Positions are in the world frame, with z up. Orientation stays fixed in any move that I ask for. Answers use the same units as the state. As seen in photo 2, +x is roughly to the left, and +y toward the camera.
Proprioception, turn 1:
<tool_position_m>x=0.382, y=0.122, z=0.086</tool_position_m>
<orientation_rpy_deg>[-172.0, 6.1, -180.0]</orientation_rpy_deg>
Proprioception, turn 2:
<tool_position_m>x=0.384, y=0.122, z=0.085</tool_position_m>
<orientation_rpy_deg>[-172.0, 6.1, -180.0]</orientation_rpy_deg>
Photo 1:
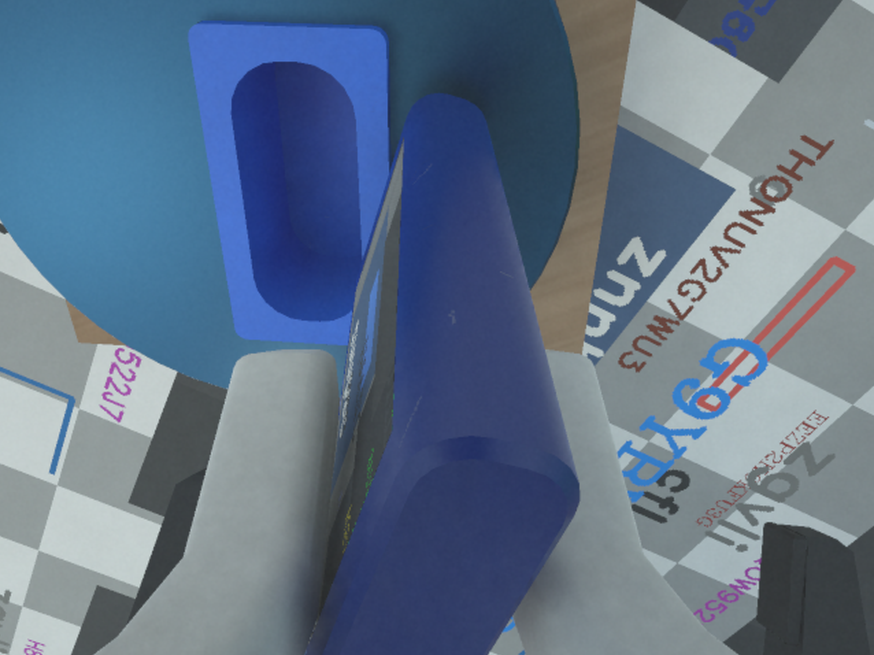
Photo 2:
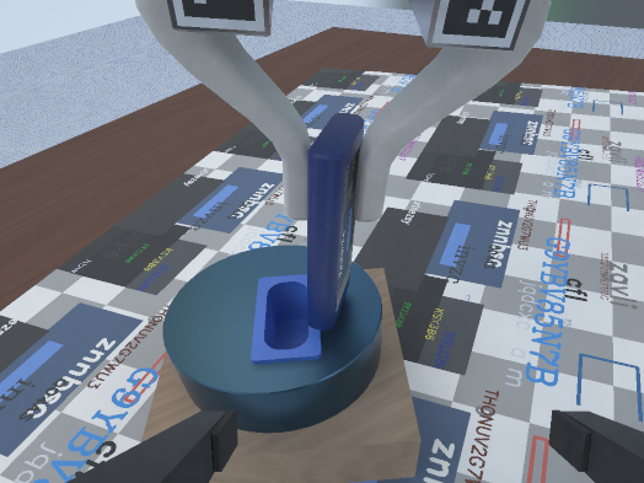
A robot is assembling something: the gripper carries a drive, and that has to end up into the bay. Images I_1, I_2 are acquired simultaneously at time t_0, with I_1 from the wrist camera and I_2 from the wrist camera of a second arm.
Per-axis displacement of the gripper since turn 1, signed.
x=0.002, y=0.000, z=-0.001
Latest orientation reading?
[-172.0, 6.1, -180.0]
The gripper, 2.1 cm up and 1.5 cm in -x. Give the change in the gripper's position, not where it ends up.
x=-0.015, y=0.000, z=0.021
